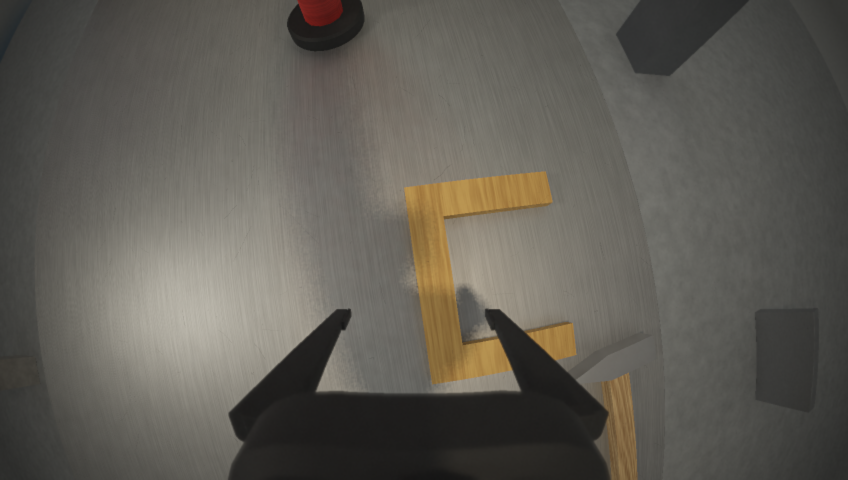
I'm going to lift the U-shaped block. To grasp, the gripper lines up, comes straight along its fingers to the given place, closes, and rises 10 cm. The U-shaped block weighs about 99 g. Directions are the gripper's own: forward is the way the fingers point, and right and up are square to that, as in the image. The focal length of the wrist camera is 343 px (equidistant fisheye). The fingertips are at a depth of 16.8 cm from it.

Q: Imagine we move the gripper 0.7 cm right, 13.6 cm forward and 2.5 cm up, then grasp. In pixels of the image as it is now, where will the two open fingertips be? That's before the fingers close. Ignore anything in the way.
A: (387, 221) and (464, 221)

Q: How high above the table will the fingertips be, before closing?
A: 0.9 cm

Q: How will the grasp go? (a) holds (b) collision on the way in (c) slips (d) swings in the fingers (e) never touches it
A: a
